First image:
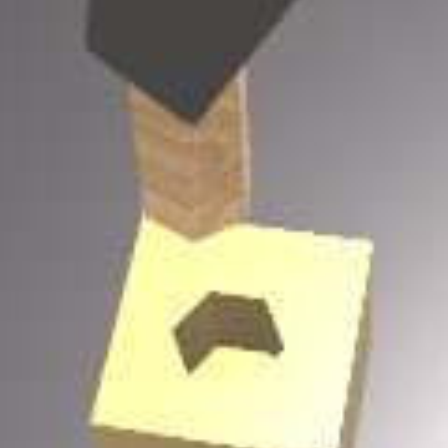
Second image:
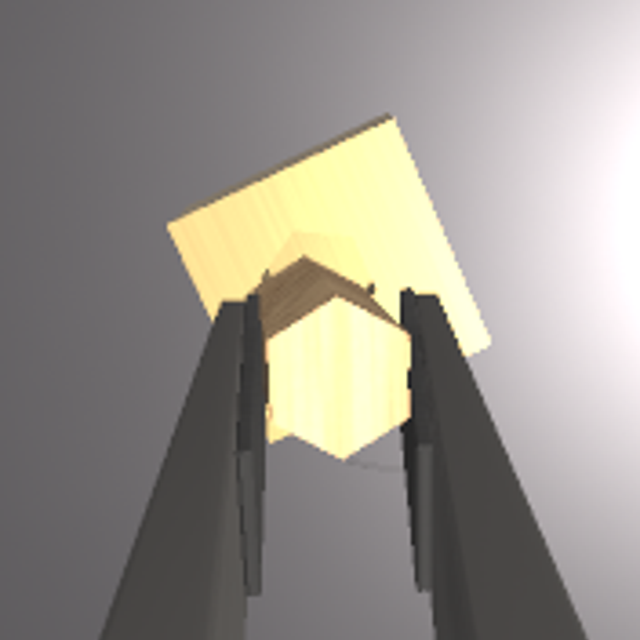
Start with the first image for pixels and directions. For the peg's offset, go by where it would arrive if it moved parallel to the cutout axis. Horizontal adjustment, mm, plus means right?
1 mm
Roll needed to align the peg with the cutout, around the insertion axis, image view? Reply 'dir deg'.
ccw 23
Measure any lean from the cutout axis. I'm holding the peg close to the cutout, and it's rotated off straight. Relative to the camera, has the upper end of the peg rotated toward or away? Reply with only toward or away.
away
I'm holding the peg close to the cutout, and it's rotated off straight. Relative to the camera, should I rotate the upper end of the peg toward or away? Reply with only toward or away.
toward
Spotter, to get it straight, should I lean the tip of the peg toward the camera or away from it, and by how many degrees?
Away from the camera, 5°
